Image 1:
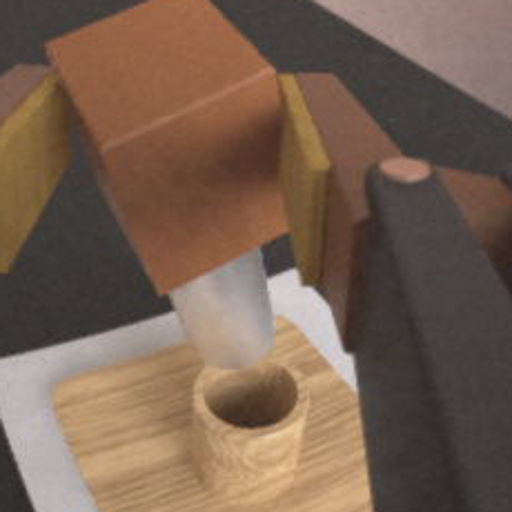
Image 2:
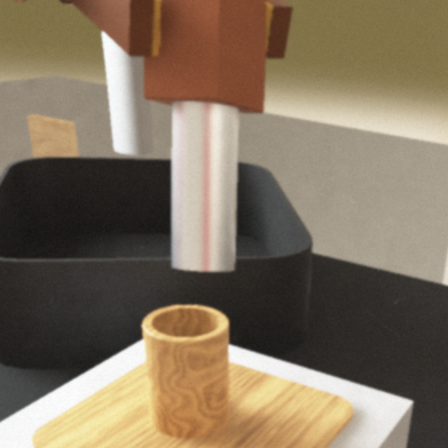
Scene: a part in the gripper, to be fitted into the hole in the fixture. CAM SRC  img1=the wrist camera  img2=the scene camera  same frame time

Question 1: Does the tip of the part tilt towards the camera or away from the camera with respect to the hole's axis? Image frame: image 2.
Towards

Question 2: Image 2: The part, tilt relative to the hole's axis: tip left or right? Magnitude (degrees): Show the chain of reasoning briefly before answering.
Tip at [203, 268]
50 mm back along its center line: [206, 100]
If it were straight, that would be at [199, 101]
The difference has a component of 7.8 px right
At about 3.53 px/mm, that's 7.8 / 3.53 = 2.2 mm
Its upper end leans asin(2.2 / 50) = 3° that way, so its tip points left
=> Left, 3 deg

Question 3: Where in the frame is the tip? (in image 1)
[232, 332]

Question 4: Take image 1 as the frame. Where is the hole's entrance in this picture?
[250, 392]

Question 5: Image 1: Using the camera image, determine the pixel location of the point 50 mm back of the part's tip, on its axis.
[194, 208]

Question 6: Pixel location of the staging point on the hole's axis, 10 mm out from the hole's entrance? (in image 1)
[253, 368]

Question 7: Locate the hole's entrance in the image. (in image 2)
[186, 322]

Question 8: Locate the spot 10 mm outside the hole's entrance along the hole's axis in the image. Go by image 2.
[185, 294]

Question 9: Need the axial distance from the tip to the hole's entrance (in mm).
19.6 mm

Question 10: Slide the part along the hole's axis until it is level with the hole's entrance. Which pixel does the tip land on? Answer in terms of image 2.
[205, 323]

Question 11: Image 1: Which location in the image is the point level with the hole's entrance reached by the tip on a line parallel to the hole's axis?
[229, 380]

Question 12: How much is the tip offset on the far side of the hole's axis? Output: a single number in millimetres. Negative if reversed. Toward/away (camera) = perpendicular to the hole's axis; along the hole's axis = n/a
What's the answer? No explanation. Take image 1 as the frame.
3.4

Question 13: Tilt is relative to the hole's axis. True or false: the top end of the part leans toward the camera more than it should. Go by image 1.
True

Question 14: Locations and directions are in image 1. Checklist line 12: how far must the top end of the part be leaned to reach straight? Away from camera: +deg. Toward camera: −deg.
14°

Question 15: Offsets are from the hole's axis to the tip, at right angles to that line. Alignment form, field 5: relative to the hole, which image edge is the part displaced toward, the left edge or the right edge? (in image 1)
Left edge

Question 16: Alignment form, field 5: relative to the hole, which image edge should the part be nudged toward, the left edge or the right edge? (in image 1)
Right edge
